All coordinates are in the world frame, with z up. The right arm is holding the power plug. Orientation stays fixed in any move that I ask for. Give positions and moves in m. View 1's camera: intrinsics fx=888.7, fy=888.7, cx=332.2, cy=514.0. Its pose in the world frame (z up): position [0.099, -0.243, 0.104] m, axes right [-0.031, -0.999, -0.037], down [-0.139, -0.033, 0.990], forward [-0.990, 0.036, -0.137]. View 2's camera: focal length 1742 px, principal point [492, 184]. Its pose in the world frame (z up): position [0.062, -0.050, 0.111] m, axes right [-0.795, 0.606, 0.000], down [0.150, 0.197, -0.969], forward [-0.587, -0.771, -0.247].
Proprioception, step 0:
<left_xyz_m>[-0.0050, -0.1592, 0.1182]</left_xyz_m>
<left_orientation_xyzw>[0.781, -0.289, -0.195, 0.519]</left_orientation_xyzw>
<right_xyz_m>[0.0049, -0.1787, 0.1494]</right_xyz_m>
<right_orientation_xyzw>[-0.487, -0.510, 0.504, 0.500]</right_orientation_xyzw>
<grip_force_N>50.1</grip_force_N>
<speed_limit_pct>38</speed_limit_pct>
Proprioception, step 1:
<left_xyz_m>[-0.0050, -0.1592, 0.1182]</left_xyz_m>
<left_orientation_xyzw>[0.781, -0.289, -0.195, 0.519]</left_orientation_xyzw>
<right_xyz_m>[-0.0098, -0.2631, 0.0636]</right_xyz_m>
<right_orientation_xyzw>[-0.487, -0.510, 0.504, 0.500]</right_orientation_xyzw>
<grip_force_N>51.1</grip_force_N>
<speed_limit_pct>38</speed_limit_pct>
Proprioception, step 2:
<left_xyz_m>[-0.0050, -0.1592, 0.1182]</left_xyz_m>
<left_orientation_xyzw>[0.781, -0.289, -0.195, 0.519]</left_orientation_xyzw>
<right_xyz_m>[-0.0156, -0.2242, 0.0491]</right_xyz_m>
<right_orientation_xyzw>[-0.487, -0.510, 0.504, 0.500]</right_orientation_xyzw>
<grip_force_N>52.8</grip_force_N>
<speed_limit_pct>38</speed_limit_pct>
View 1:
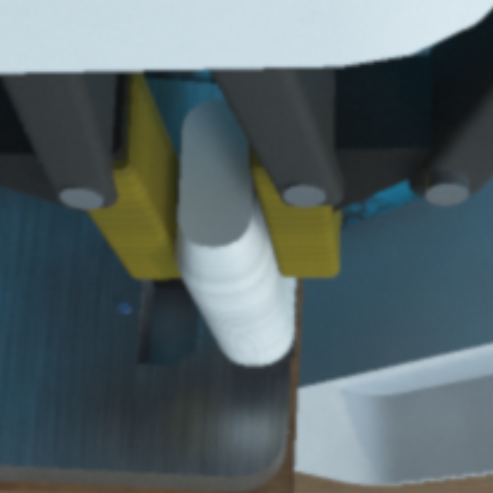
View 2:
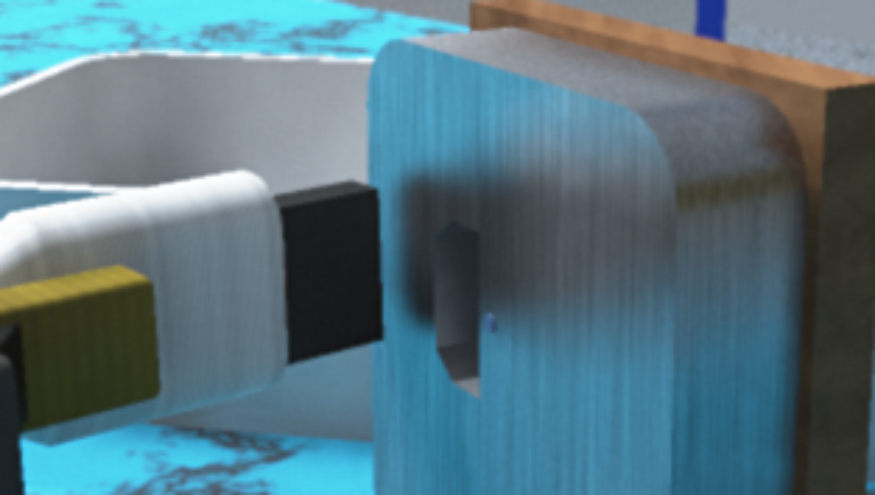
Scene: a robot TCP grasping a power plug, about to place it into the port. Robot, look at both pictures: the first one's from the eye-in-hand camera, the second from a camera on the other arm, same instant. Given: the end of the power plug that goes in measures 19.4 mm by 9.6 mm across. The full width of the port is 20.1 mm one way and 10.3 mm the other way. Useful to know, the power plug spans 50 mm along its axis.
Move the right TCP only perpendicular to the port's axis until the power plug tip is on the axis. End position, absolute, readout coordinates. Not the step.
[-0.0137, -0.2064, 0.0473]
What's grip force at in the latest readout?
52.8 N
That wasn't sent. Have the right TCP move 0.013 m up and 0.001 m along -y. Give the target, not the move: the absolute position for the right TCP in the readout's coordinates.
[-0.0156, -0.2252, 0.0621]
